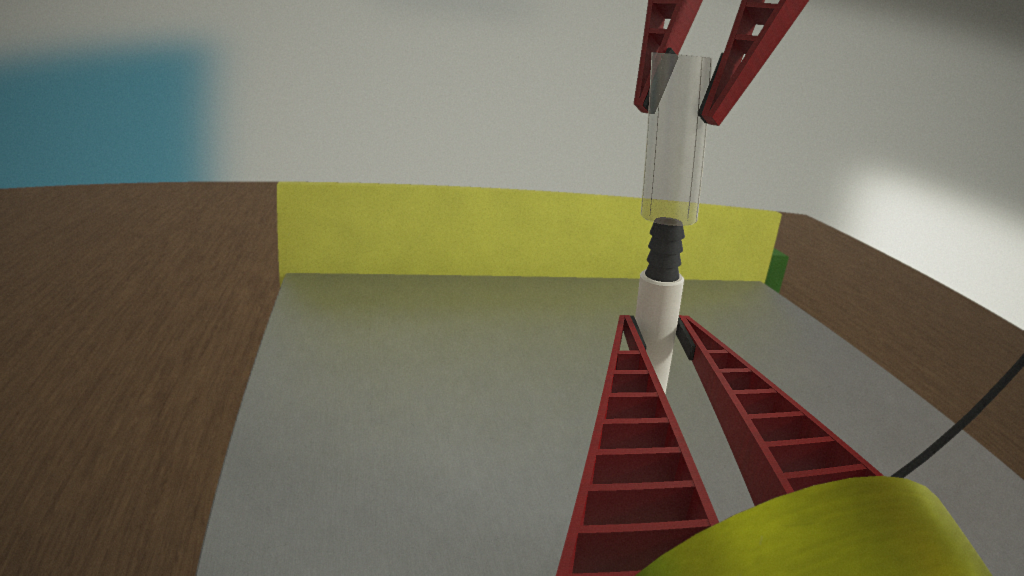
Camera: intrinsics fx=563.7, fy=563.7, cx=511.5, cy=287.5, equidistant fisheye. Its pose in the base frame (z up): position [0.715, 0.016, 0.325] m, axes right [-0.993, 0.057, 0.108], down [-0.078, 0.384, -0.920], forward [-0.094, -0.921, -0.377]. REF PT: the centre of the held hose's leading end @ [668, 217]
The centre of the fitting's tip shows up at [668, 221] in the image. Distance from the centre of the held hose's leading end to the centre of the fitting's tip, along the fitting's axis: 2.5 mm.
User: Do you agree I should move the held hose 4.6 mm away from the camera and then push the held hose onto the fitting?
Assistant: Yes. It's already straight, so go ahead.

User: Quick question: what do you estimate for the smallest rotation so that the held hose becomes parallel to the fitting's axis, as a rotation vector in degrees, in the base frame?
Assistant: [0, 0, 0]

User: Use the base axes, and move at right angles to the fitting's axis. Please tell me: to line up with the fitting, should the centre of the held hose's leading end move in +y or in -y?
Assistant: -y

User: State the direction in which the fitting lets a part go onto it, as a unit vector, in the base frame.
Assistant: [-0.10, -0.03, -1.00]

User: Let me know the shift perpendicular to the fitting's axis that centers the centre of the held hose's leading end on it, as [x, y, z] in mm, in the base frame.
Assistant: [-1.6, -4.3, 0.3]
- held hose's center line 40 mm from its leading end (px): [680, 79]
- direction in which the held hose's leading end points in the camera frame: [-0.01, 0.91, 0.41]
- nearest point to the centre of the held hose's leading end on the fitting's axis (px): [669, 213]
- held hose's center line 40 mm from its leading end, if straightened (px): [680, 79]
